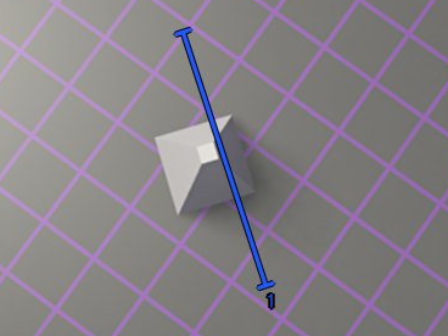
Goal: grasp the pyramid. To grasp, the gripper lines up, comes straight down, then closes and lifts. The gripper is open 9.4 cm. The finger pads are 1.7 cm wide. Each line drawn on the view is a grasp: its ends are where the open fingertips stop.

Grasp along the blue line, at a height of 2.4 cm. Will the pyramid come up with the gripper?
Yes.
